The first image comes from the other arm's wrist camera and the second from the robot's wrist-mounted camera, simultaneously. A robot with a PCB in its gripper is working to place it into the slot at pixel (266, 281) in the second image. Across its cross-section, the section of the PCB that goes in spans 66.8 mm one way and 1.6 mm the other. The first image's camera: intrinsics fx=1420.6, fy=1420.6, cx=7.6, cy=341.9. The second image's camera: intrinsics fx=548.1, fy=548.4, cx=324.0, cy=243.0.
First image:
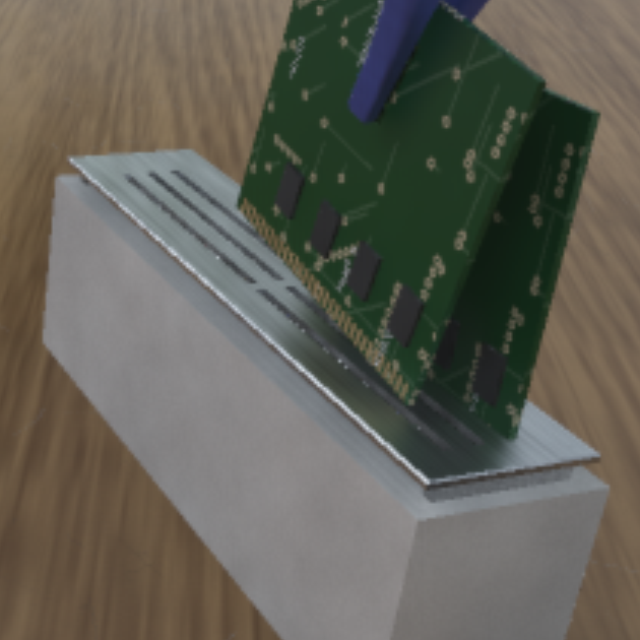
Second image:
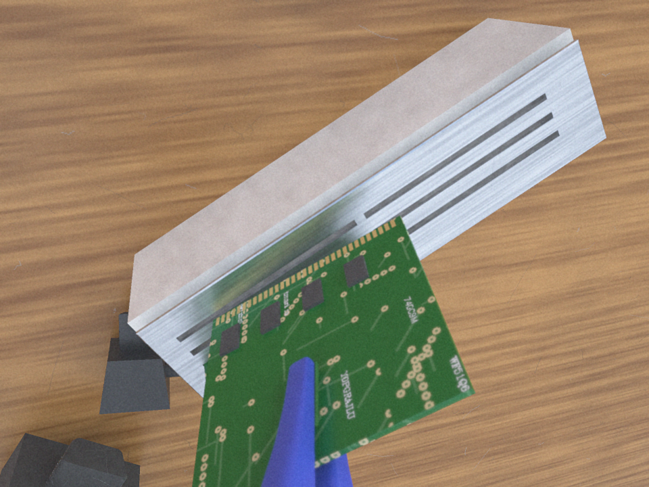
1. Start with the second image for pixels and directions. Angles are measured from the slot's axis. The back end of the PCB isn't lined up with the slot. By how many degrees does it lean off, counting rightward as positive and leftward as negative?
-11.1°
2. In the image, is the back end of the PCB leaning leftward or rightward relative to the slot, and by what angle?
Leftward, 11.1°
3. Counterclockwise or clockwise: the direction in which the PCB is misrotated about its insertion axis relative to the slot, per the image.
counterclockwise
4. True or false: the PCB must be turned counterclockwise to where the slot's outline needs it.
False
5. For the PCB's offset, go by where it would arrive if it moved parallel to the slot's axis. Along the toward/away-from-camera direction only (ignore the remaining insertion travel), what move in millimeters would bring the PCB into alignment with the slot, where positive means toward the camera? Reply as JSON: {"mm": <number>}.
{"mm": -3.1}
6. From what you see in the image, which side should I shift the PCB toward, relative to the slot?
The left
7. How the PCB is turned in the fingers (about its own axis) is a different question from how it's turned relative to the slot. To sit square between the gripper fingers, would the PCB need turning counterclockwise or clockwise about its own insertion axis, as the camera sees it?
Counterclockwise
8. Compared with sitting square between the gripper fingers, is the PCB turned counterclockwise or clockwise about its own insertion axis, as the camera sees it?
Clockwise
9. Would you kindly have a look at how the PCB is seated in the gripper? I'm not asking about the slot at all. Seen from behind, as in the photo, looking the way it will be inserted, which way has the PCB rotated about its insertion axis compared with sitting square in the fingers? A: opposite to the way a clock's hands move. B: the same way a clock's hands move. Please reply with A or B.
B
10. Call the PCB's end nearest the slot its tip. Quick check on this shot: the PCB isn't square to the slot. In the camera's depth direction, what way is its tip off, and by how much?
Toward the camera, 3.3°
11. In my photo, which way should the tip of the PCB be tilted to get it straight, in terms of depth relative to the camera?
Away from the camera
